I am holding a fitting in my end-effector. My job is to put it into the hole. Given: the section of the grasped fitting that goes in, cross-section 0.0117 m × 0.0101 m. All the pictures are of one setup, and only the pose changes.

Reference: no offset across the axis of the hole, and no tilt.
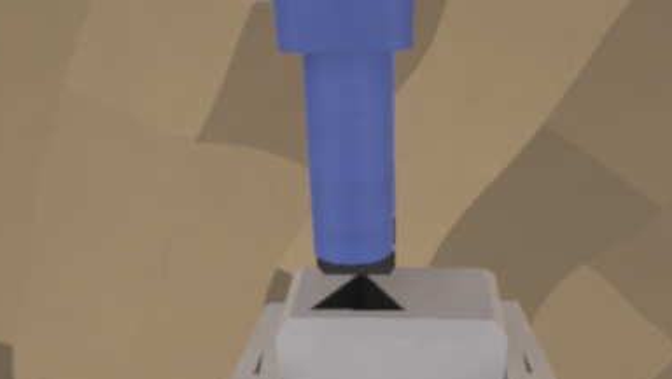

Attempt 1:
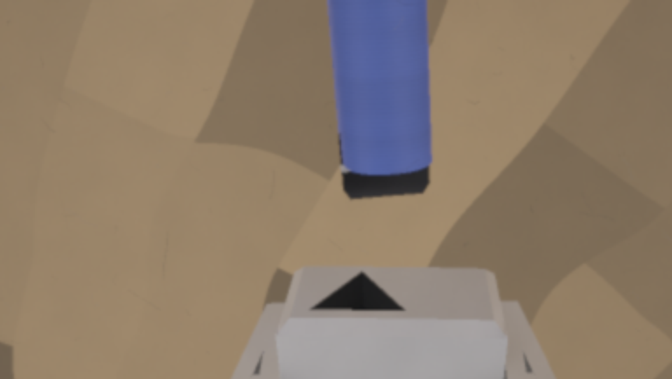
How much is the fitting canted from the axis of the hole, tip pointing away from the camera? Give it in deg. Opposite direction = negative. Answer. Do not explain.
0

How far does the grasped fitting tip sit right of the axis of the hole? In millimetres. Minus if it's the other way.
4.1

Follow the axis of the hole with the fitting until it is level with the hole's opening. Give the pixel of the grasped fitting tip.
(385,309)

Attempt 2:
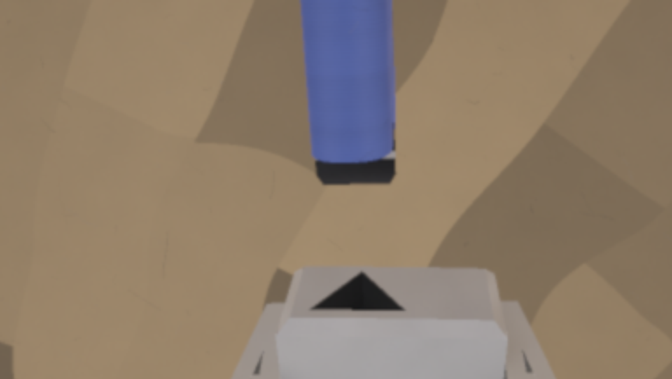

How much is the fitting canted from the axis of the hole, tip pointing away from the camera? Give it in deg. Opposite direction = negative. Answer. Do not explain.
-1

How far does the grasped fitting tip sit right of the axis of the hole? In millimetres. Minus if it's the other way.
0.4

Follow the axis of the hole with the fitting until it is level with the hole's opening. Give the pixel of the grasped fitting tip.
(361,281)

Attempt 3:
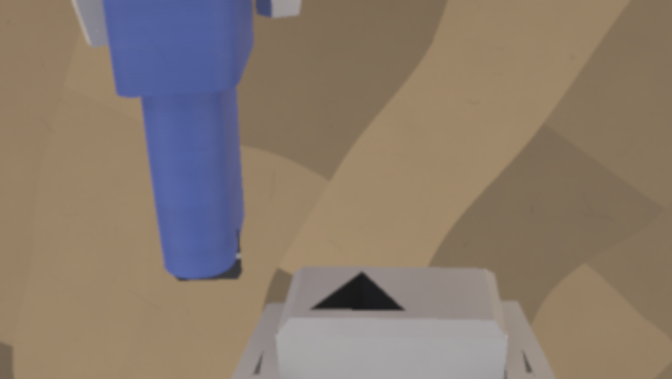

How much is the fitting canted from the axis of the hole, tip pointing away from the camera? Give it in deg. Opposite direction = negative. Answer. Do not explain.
6

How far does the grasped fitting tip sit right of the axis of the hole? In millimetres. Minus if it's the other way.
-23.6

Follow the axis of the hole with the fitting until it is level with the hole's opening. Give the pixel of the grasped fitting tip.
(212,282)

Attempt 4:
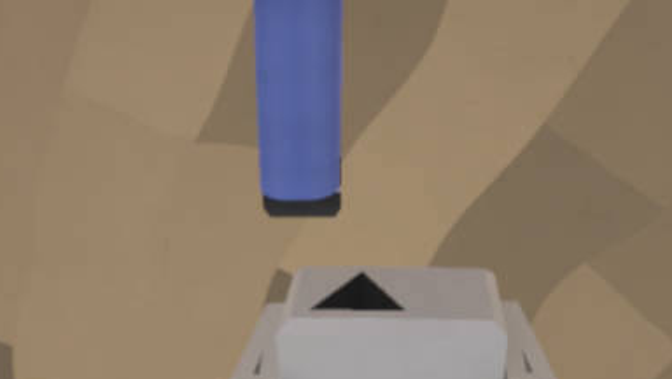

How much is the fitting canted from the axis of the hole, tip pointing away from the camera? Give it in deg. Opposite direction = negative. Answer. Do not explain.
0

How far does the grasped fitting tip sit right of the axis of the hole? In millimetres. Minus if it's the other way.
-7.9

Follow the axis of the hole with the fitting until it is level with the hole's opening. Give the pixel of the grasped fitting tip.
(308,283)

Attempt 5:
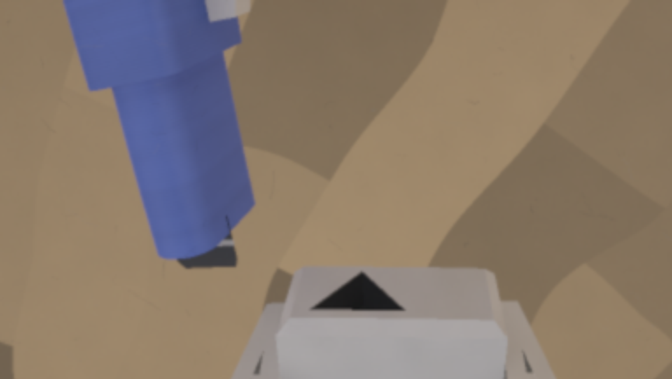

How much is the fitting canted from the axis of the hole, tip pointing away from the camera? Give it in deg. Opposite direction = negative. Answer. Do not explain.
-2

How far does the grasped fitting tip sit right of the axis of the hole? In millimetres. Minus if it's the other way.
-22.8

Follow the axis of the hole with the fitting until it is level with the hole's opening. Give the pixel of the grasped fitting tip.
(218,266)

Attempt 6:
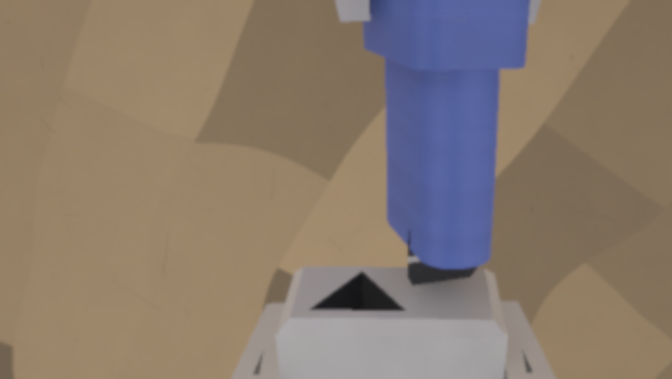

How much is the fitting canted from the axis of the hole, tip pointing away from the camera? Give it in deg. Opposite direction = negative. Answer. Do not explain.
-2

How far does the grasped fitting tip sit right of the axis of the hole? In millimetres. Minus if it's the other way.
12.2

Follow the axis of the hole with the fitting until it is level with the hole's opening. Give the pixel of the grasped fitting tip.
(435,282)

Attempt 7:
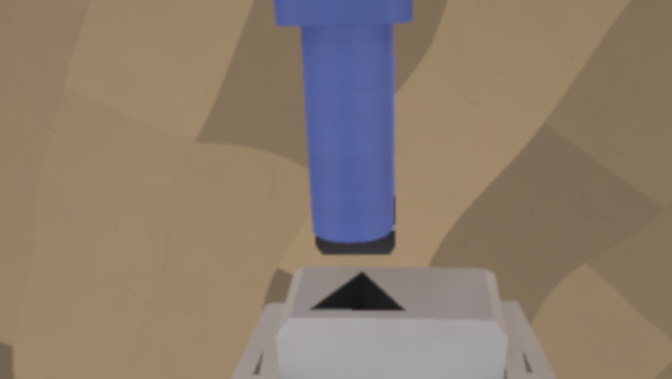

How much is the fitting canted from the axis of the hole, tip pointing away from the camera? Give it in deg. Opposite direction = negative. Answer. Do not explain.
0

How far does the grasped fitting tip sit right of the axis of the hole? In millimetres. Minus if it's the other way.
0.0

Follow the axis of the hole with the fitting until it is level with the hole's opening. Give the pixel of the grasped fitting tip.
(358,296)
